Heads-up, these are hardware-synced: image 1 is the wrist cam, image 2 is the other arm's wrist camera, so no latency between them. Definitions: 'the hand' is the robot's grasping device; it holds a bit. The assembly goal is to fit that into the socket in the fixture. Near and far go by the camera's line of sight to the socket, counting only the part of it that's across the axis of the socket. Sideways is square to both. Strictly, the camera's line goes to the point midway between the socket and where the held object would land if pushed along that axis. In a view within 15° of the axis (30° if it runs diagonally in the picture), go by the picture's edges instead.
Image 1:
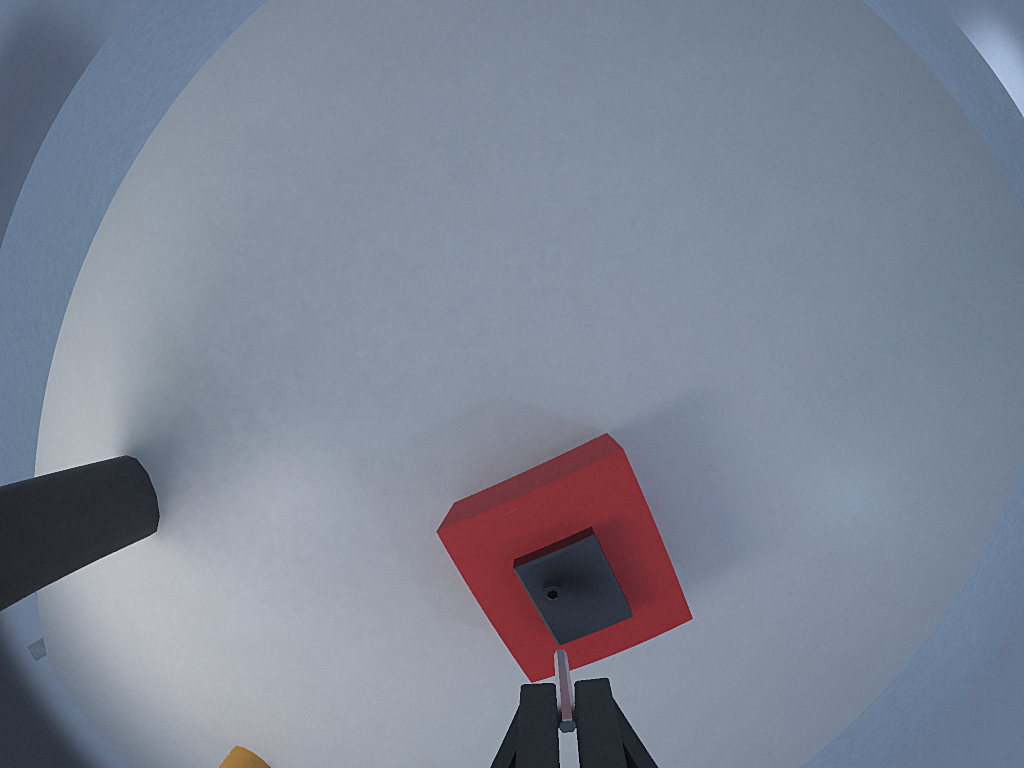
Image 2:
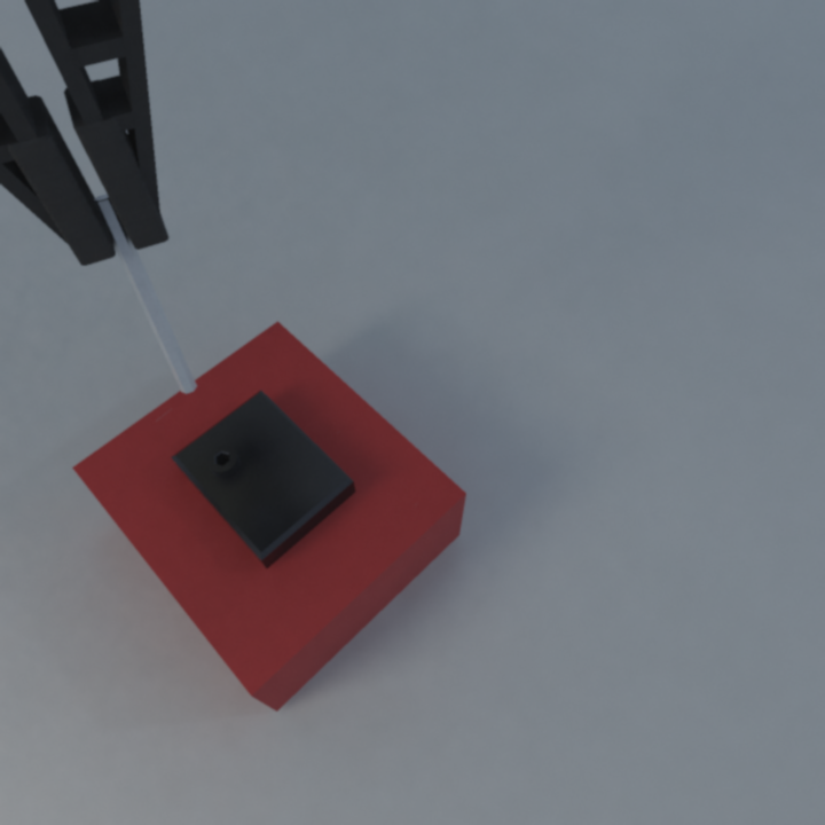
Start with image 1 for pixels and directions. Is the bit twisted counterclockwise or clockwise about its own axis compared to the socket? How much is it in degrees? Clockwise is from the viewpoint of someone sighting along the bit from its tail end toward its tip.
clockwise, 20.7 deg

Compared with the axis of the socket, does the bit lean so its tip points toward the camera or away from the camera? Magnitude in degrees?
away, 21.9 deg

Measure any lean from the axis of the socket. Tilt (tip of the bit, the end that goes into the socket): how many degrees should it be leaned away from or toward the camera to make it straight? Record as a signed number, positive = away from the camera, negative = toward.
-21.9°
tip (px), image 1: (560, 654)
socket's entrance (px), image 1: (552, 595)
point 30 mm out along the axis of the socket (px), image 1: (554, 635)
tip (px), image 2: (189, 389)
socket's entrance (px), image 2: (222, 458)
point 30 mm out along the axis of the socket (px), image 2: (196, 413)
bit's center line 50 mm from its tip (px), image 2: (113, 220)
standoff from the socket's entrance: 42.0 mm
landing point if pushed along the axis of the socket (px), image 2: (226, 455)
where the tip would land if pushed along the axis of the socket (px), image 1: (556, 594)

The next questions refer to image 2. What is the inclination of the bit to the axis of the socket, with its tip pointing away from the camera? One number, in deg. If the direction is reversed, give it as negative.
-21.5

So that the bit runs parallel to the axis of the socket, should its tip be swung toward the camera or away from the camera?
away
